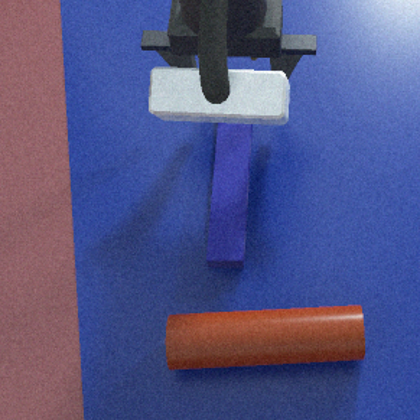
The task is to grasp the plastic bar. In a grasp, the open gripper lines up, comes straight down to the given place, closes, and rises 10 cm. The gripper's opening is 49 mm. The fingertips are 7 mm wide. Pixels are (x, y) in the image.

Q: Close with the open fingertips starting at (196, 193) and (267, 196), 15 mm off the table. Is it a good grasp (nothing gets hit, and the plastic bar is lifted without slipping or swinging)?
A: No
